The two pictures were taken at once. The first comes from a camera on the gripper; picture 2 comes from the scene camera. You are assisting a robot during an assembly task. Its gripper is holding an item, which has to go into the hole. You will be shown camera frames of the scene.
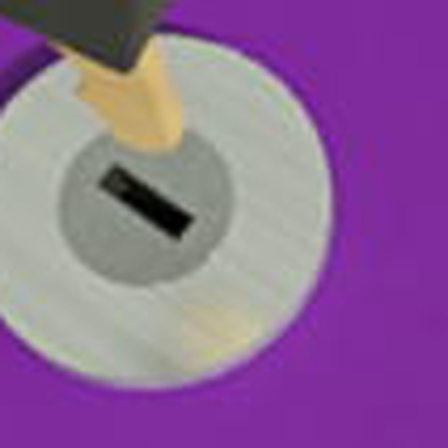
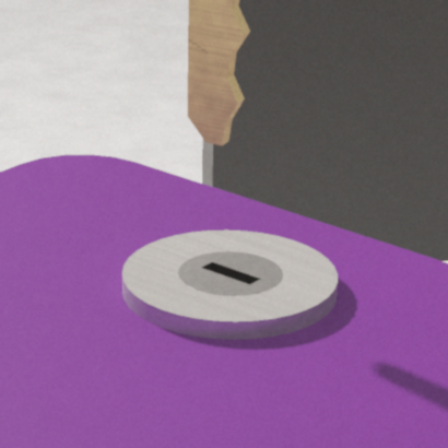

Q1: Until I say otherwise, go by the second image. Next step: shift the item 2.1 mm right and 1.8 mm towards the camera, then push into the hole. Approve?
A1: Not yet. Roll the item 12 degrees clockwise, as seen from its upper end. Then make that move, and push it straight in.
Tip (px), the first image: [136, 133]
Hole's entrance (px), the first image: [145, 201]
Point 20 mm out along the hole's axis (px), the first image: [101, 96]
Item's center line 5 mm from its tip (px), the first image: [124, 104]
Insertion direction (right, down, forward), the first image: [0.19, 0.42, 0.89]
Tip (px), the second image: [217, 141]
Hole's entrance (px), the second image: [230, 273]
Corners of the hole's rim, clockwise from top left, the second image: [200, 267], [212, 262], [261, 279], [249, 285]
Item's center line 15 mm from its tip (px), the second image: [219, 27]
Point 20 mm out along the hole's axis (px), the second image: [234, 128]
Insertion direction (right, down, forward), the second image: [-0.07, 0.89, 0.45]
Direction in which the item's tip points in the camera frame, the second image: [-0.07, 0.89, 0.45]
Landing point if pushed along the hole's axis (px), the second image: [214, 267]
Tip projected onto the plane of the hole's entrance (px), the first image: [172, 223]
